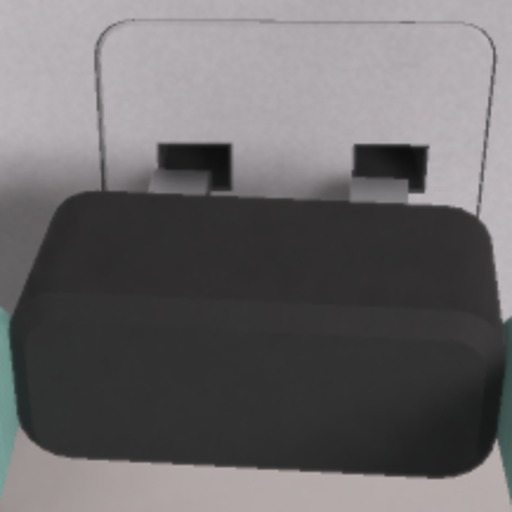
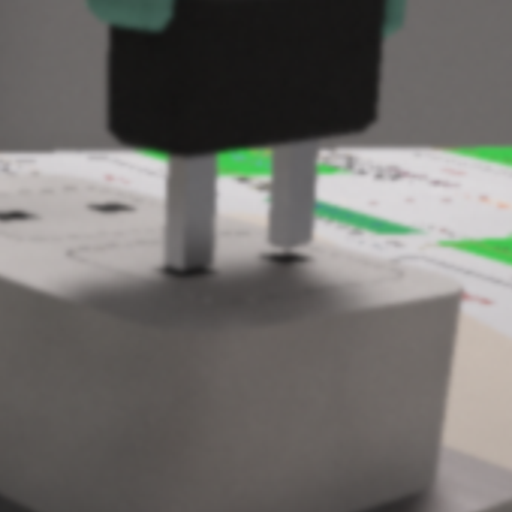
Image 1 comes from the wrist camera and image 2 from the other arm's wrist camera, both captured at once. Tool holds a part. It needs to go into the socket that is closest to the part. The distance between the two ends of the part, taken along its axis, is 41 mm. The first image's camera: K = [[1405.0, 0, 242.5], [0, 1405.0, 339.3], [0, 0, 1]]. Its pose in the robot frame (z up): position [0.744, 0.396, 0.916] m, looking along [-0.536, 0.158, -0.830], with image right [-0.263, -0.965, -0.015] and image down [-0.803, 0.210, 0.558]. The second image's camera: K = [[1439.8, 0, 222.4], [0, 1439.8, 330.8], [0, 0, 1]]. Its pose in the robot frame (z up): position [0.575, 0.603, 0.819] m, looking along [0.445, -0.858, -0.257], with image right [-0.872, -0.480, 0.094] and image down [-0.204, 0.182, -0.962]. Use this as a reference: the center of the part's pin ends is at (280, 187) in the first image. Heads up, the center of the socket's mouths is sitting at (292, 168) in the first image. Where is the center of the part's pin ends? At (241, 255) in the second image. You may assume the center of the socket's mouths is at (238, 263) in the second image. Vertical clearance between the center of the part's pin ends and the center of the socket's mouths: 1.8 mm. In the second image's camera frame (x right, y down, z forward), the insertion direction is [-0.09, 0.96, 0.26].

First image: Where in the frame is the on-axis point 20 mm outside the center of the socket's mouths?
(295, 258)

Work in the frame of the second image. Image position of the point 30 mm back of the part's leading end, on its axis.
(250, 53)

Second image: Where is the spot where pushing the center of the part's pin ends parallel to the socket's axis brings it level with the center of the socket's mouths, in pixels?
(240, 266)

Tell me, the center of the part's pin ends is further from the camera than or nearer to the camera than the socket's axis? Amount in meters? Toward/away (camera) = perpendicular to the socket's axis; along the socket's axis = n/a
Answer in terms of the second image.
nearer, 0.0020 m

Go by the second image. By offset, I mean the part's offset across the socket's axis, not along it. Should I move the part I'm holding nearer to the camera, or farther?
I should move it farther.

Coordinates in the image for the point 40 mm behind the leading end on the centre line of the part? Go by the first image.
(252, 396)

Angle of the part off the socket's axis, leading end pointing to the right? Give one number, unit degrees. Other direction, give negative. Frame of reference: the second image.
2.8

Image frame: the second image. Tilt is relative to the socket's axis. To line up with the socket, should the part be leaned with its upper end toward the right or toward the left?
Its upper end should be leaned toward the right.

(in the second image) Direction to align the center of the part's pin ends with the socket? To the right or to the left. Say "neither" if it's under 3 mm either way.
neither

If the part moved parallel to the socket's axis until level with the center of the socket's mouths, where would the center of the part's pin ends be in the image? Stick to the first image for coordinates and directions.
(280, 180)

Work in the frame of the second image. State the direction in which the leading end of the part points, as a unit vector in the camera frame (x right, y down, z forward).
[-0.04, 0.95, 0.30]

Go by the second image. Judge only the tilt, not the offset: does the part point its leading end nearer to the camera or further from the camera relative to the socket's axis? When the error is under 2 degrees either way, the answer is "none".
further

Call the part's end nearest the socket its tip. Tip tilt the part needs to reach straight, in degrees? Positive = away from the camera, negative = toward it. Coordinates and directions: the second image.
-2.8°

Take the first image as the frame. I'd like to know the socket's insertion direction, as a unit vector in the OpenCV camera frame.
[0.01, -0.56, 0.83]

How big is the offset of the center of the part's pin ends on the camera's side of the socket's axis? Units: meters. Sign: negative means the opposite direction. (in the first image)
-0.0015

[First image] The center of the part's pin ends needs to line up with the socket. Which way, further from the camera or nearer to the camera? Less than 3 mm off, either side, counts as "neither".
neither

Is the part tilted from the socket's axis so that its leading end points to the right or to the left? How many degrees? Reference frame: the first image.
right, 4.0 degrees
